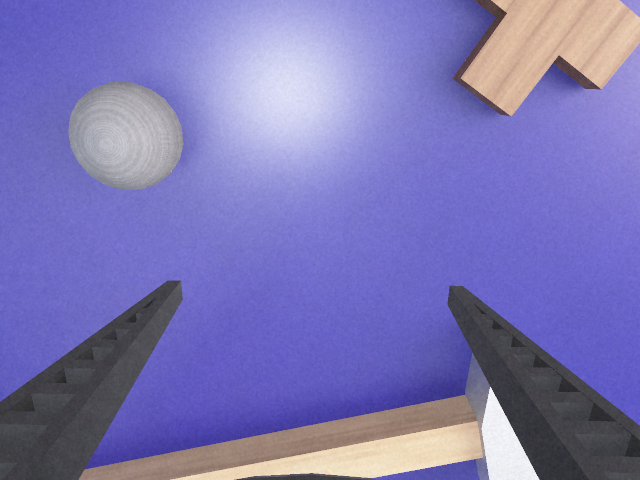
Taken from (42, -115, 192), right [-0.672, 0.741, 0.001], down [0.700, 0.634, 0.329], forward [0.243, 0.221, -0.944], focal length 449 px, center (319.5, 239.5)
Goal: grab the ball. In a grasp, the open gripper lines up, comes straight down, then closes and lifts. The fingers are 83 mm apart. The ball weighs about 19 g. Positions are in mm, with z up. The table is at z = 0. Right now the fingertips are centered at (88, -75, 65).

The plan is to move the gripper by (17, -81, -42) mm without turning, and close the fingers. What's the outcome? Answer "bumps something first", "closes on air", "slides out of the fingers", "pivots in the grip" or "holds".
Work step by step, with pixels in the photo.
Open fingertips: (10, 136) and (236, 141)
Their height above the table: 23 mm
Way in: clear.
The fingers overlap it by 16 mm from their tips.
Width at the pads: 37 mm
Once gripped, the pads press on it about 10° from head-on.
Weight: about 19 g
Center of mass: (128, 137), 0 mm horizontally from the middle of where it's gripped
The pads can hold that.
Answer: holds

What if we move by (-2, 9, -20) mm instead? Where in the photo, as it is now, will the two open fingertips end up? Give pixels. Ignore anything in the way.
(222, 276) and (455, 281)

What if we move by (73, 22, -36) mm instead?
(146, 398) and (336, 401)

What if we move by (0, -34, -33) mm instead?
(132, 194) and (361, 198)

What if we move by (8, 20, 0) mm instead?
(217, 342) and (472, 347)

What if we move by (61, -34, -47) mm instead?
(64, 289) and (259, 293)

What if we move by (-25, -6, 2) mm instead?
(214, 222) and (500, 228)
